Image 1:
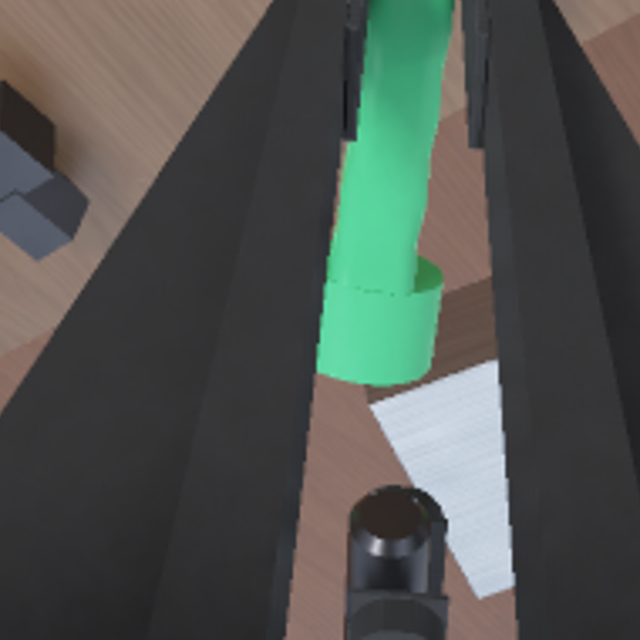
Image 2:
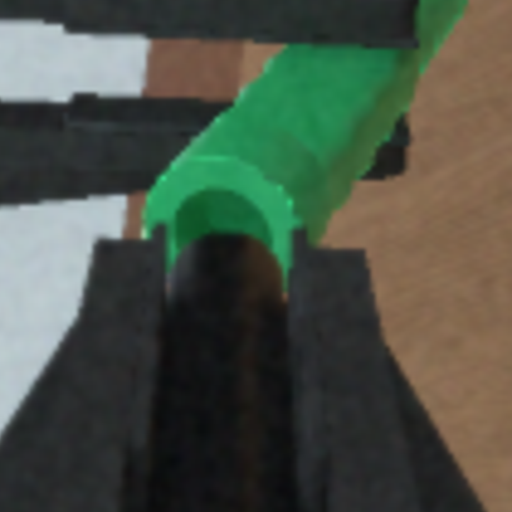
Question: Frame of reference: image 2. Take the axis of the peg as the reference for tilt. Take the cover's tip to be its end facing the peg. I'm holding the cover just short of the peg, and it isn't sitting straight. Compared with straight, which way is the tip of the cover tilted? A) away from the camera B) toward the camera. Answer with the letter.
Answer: A
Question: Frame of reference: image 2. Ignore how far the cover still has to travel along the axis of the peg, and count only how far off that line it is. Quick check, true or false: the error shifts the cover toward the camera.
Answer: False
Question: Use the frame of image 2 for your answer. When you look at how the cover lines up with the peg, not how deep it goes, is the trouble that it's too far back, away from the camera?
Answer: Yes
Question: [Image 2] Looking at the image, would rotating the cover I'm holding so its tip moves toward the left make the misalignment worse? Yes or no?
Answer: Yes
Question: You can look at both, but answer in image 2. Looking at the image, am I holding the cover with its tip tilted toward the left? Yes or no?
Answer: Yes
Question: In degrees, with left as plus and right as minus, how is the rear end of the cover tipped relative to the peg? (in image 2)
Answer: -18°
